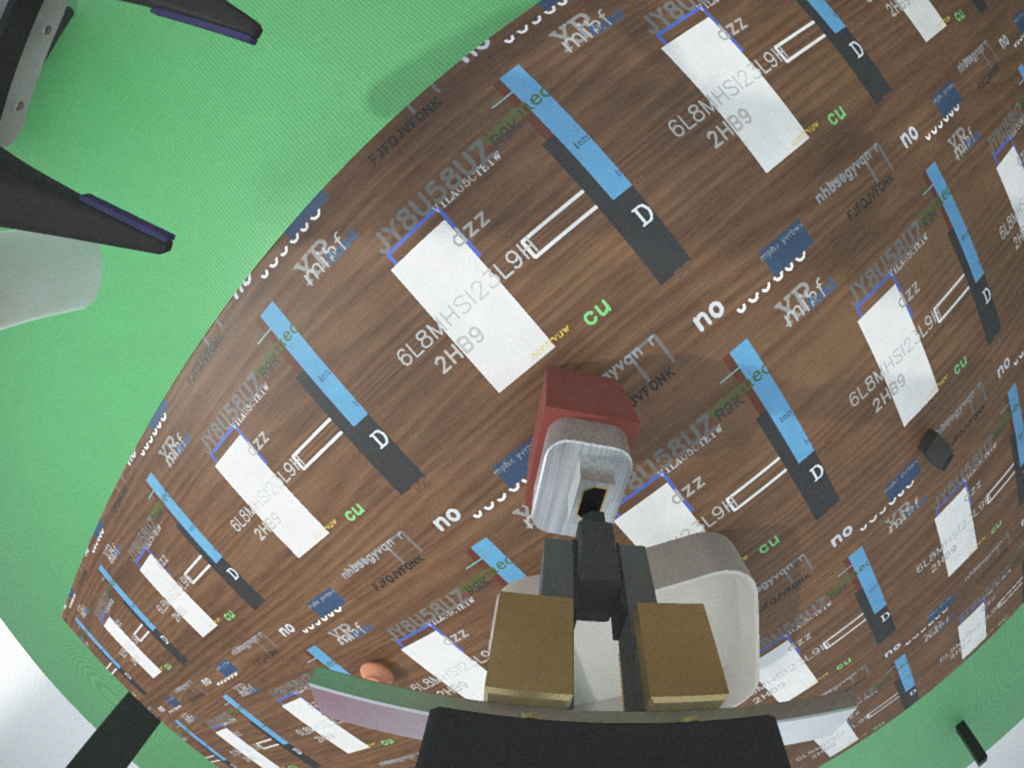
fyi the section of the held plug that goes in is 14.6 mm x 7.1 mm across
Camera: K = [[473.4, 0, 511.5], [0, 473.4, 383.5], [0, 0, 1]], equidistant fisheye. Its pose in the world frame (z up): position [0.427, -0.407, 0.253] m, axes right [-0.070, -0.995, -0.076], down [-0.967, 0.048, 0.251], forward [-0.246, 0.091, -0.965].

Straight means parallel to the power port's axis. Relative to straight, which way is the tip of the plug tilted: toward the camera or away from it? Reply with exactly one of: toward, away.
away

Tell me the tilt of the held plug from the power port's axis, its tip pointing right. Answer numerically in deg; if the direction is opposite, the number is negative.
-1
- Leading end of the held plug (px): [590, 527]

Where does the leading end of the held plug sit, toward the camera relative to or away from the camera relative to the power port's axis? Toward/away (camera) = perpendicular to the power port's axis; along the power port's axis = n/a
Away

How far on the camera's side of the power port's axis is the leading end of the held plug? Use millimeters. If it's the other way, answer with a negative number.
-3.9

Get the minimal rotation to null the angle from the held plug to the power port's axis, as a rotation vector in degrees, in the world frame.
[-1, -3, 0]
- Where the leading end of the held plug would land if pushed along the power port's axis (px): [589, 513]
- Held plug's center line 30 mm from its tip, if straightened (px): [593, 590]
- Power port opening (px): [591, 504]
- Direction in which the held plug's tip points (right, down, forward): [0.09, -0.34, 0.94]
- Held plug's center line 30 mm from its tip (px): [594, 586]

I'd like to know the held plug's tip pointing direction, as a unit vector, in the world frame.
[0.09, -0.02, -1.00]

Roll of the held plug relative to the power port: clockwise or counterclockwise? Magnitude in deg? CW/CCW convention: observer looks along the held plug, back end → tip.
Counterclockwise, 5°

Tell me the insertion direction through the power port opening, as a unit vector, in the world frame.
[0.14, -0.04, -0.99]
